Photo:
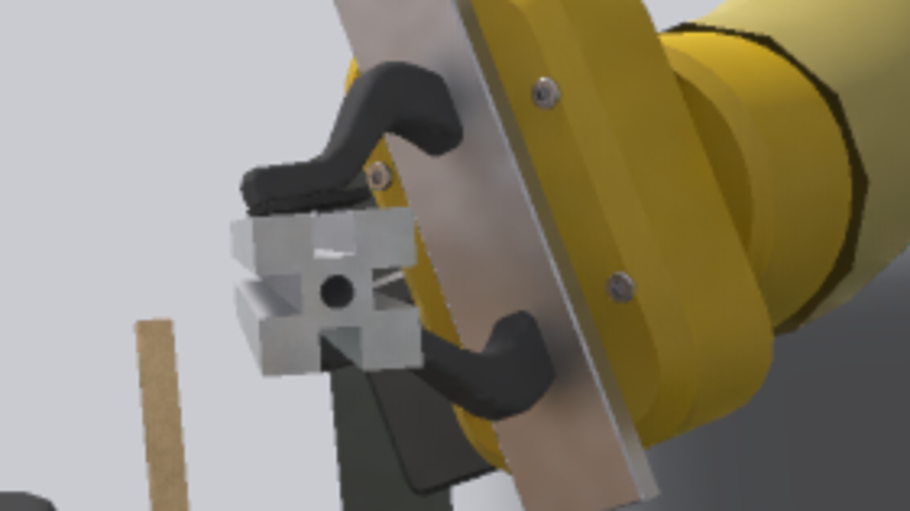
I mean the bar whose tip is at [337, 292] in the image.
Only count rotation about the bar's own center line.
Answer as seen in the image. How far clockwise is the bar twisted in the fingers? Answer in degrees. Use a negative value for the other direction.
16.0
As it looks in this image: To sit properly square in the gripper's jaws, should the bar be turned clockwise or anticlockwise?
anticlockwise
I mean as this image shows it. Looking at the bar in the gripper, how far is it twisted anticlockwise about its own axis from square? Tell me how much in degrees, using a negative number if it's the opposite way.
-16.0
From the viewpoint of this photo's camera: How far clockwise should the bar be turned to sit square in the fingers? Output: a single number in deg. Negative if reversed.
-16.0
